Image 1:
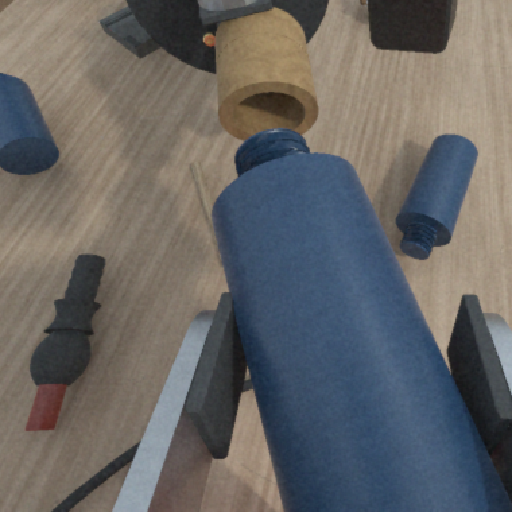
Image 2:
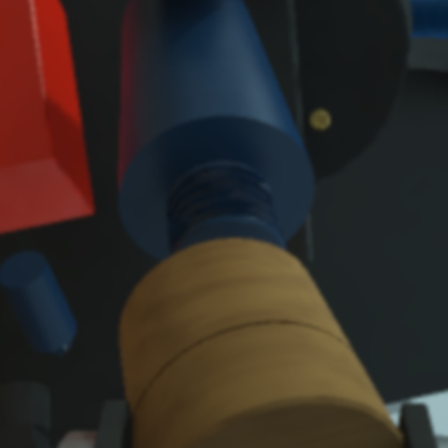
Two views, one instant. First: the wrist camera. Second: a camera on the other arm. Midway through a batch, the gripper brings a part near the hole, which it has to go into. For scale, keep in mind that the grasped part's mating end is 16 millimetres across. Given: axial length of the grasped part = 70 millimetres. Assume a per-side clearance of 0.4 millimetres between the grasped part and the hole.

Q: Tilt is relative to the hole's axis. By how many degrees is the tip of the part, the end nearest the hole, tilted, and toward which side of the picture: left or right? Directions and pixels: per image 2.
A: 8° to the left
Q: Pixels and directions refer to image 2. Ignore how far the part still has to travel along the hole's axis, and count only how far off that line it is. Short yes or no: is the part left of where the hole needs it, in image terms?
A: No
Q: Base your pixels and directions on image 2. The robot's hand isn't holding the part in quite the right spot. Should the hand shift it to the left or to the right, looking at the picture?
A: It should shift it to the left.
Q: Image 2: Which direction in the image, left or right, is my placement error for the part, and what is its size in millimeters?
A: Right, 3.7 mm
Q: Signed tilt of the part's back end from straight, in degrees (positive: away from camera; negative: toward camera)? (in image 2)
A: -9°
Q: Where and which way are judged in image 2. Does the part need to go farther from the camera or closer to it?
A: Closer to the camera, by 1.2 mm.
